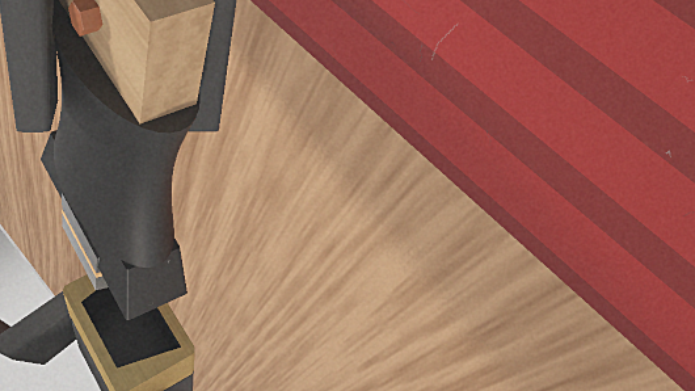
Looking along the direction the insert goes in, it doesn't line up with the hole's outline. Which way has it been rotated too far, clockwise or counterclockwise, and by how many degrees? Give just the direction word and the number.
clockwise 2
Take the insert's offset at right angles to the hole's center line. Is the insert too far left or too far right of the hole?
left
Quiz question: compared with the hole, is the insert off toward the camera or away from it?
Away from it
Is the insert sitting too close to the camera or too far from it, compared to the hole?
Too far
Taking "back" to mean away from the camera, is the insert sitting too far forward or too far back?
too far back
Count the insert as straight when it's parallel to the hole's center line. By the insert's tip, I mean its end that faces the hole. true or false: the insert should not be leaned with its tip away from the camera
false
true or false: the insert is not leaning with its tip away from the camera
true
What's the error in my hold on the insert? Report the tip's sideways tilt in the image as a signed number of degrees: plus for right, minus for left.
-6°
